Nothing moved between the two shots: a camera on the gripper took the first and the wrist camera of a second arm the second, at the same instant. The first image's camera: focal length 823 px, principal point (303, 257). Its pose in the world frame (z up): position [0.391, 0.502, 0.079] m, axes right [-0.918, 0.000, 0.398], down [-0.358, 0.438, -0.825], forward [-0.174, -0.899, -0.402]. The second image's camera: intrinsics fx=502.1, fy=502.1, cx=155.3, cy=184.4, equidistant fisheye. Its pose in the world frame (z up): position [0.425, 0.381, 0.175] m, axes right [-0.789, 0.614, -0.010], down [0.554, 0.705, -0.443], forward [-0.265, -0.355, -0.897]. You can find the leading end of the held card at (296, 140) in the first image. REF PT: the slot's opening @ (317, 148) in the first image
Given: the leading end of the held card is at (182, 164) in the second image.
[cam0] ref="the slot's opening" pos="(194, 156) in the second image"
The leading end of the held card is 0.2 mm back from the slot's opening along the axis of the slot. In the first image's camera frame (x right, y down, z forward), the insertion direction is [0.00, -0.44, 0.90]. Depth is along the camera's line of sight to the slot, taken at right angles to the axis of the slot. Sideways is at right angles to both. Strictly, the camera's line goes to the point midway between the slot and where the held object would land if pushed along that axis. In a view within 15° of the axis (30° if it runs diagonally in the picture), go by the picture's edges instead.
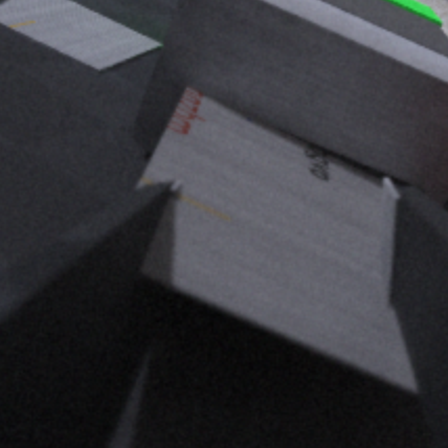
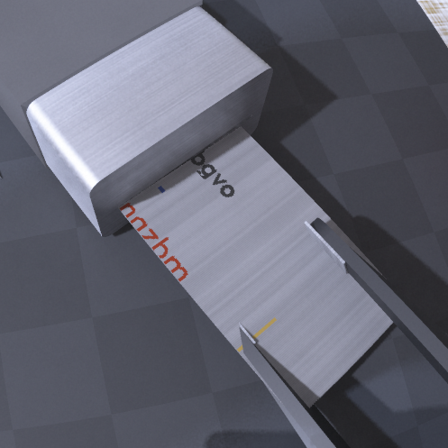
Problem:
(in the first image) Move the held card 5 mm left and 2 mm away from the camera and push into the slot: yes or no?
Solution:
No. That move goes the wrong way. Turn the held card 4° counterclockwise, as seen from its tail end. Move the held card 5 mm right and 2 mm away from the camera. Then slide it straight in.

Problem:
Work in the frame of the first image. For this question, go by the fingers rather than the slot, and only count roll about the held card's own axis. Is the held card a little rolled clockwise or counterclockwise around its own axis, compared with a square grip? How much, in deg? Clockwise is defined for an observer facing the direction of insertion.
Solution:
25° clockwise

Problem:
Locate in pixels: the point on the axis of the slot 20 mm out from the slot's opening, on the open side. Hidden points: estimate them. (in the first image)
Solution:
(318, 179)

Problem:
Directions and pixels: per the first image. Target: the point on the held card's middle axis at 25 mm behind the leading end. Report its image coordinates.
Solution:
(295, 179)

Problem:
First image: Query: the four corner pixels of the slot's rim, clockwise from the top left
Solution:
(208, 99), (423, 188), (420, 195), (205, 106)

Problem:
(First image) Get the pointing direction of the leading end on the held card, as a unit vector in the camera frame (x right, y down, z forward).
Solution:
[0.00, -0.44, 0.90]

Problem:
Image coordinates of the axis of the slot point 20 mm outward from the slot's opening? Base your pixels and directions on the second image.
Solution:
(232, 198)

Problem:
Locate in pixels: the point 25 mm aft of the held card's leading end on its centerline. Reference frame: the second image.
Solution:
(231, 218)

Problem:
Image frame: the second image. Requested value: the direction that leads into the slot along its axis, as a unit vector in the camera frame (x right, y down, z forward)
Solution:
[-0.61, -0.70, 0.35]

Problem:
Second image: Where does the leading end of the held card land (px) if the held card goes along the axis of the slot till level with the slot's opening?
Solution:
(182, 164)

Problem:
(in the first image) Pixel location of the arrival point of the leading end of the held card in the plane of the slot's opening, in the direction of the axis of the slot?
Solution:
(296, 140)

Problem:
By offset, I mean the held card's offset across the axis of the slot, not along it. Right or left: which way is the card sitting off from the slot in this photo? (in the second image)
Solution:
left

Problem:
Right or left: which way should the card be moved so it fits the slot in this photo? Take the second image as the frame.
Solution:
right
